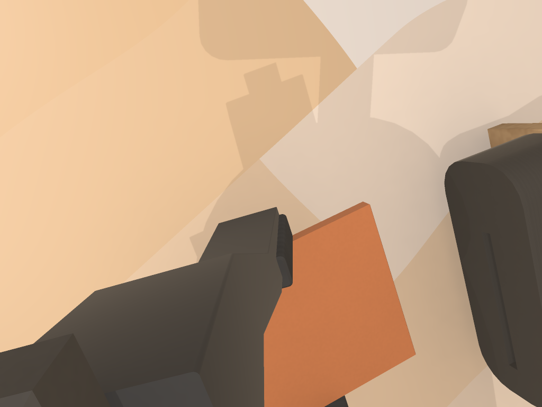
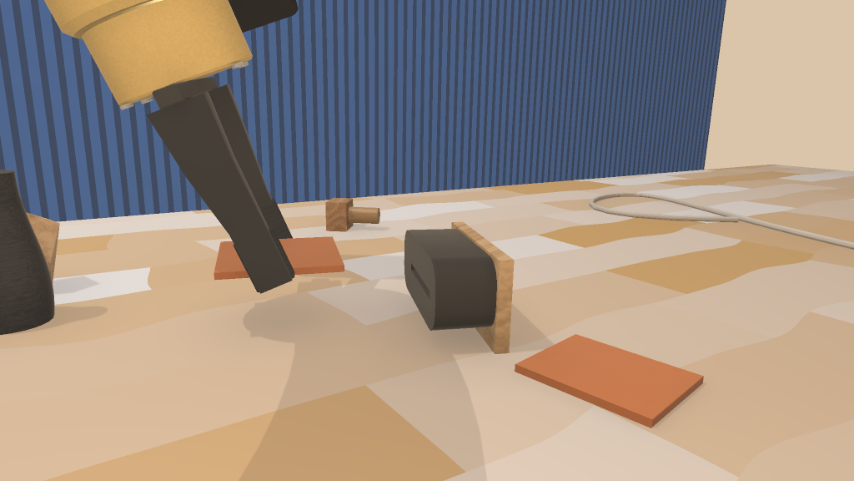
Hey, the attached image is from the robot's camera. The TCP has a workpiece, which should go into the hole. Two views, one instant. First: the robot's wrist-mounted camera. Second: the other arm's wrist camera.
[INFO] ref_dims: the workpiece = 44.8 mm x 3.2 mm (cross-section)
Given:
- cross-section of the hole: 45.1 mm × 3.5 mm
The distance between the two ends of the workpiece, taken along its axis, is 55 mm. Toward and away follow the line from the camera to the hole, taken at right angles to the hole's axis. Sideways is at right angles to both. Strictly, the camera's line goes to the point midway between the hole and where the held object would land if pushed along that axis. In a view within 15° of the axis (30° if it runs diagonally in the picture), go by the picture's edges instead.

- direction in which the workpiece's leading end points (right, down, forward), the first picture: [0.89, -0.41, 0.21]
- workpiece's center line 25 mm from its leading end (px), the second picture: (285, 255)
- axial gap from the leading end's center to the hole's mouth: 0.036 m
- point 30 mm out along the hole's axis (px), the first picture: (414, 343)
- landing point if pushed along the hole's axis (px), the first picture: (504, 231)
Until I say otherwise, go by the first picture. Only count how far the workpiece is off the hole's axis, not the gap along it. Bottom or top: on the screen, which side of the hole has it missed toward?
top
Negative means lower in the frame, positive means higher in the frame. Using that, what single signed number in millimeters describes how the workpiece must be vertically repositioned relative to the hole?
-17 mm
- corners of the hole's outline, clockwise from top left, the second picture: (411, 263), (430, 291), (429, 299), (411, 269)
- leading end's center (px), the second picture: (338, 252)
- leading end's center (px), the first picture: (391, 281)
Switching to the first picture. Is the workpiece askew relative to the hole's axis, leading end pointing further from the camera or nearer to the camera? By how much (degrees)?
2 degrees nearer
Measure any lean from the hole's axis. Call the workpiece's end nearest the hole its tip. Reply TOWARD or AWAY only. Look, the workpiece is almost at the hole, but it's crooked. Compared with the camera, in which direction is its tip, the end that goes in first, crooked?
TOWARD
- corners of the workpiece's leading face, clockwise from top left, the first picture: (363, 201), (370, 203), (416, 354), (409, 348)
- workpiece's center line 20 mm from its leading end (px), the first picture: (322, 316)
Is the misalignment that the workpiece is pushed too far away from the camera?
No
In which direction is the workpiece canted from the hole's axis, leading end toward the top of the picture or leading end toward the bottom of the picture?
up
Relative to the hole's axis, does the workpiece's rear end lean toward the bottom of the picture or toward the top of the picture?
down
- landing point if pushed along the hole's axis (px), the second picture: (410, 250)
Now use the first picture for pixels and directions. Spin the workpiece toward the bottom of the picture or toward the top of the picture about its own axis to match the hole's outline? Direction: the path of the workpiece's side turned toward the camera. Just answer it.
up
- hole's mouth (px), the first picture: (499, 302)
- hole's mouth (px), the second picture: (419, 279)
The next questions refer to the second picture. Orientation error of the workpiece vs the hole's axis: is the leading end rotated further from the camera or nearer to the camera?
further
